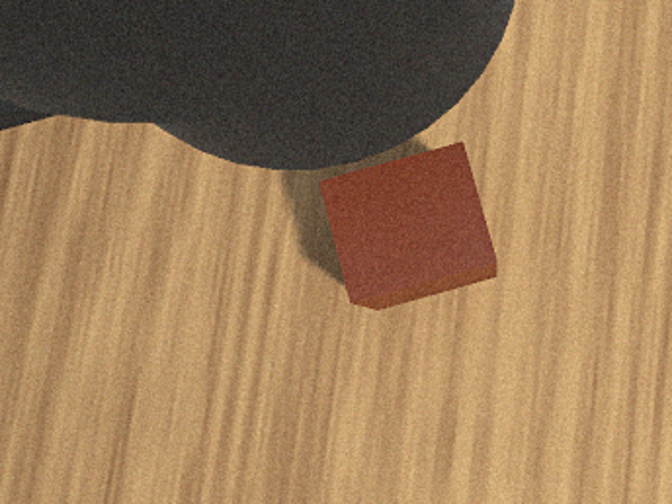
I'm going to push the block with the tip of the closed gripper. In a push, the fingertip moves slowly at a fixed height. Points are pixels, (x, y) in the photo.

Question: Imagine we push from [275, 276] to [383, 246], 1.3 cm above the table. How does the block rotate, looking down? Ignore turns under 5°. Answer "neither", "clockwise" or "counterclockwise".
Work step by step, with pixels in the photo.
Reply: In the photo, it goes mostly right.
The center of mass is at [416, 233]. Projected to the push's height, it's at [419, 237].
The push's line passes through the center of mass.
Pushing right, through the center of mass, slides it with almost no turn.
Answer: neither
